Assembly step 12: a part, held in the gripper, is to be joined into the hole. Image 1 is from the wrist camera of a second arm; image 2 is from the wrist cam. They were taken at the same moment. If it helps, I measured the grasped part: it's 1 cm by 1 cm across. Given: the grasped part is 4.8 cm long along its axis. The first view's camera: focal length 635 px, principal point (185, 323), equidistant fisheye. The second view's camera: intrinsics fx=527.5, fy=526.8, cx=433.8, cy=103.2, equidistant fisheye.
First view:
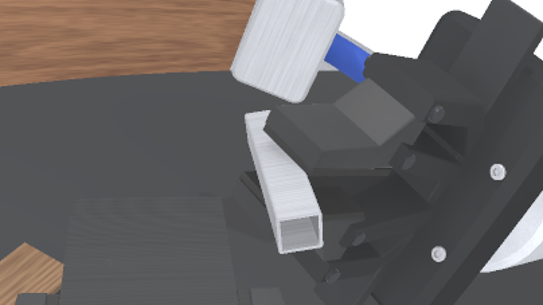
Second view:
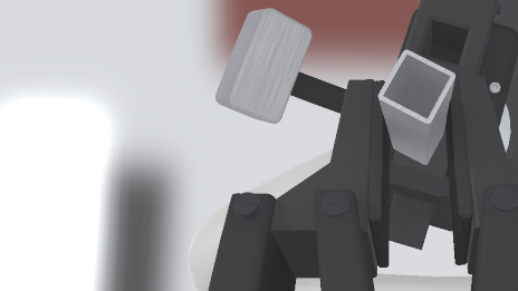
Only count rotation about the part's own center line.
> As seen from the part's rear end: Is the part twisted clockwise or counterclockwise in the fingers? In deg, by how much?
30 deg clockwise

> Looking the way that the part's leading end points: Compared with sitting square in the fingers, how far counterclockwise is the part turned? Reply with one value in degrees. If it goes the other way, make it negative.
-30

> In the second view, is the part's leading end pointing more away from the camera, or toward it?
Away

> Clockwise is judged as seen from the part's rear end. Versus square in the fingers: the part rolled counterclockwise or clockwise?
Clockwise
